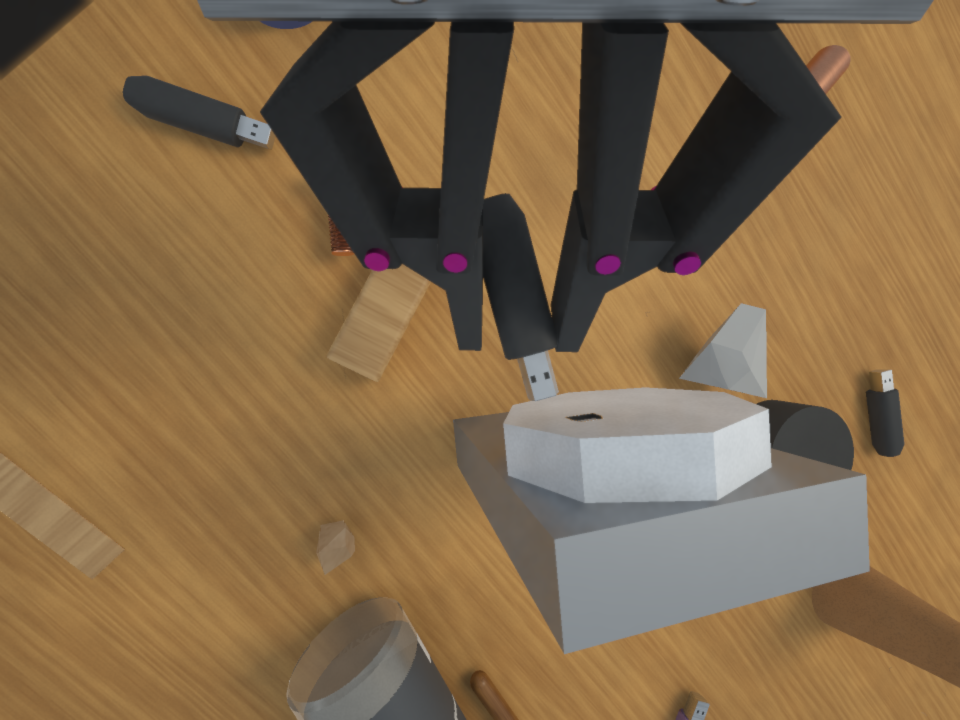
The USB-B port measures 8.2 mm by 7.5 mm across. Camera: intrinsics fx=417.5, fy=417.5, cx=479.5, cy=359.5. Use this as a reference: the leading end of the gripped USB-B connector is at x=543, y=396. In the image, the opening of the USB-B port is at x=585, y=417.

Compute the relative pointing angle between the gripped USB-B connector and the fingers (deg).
51

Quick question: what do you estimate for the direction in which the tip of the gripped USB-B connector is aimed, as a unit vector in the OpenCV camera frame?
[0.27, 0.96, 0.08]

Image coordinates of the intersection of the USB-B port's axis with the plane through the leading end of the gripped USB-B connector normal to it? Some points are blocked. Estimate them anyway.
x=583, y=391

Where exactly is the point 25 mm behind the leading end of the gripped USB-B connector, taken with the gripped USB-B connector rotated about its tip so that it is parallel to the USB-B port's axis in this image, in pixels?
x=535, y=301

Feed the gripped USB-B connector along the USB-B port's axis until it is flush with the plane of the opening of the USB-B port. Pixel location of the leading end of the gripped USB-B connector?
x=546, y=423

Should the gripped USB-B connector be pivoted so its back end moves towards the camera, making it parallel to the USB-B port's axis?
No

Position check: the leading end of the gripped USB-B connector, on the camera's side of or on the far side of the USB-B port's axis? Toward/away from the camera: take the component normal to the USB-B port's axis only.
Camera's side

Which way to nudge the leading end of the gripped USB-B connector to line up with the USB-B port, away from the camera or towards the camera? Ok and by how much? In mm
4.2 mm away

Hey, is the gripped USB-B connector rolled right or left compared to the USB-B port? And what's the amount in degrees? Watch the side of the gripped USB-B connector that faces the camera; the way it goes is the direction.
13 degrees left

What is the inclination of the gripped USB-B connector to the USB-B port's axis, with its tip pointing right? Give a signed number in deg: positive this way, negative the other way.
10

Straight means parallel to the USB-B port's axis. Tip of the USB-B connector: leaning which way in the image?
Right

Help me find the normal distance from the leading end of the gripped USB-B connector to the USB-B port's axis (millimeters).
11.2

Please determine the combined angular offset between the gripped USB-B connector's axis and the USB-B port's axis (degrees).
10
